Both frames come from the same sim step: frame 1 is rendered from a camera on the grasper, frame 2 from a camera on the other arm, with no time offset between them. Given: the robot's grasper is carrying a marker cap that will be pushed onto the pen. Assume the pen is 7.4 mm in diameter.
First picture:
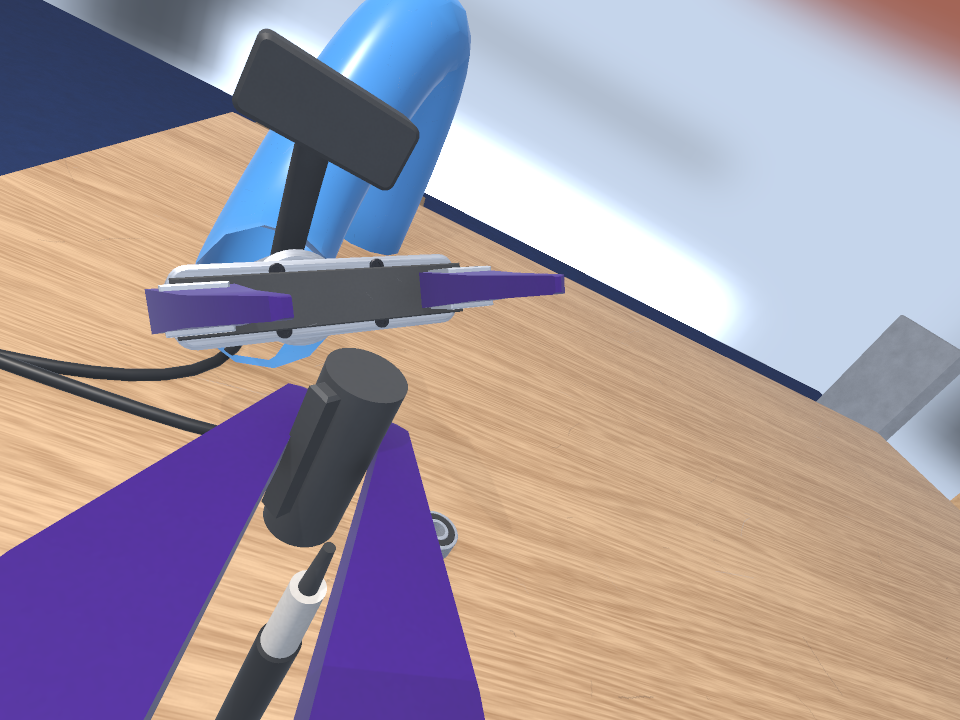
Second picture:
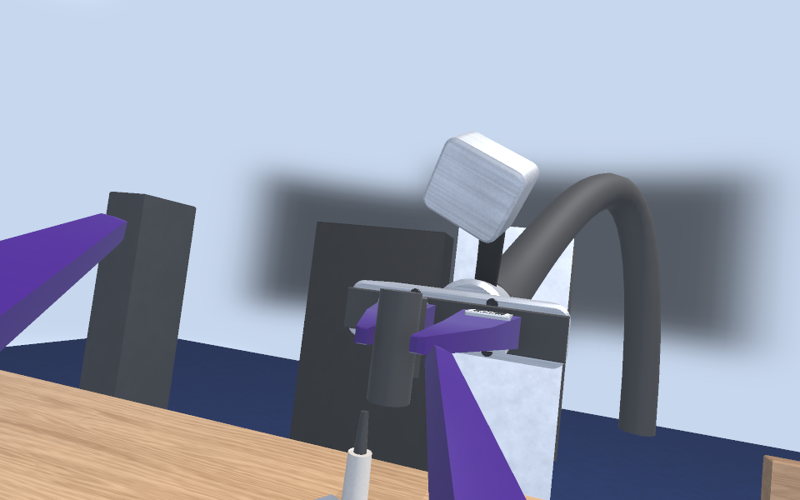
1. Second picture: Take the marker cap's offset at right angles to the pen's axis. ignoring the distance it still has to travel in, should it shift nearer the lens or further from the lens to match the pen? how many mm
further from the lens, 2.3 mm

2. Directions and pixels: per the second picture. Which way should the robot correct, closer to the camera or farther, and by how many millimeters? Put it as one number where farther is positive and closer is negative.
+2.3 mm

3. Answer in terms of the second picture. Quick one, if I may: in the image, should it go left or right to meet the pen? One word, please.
left
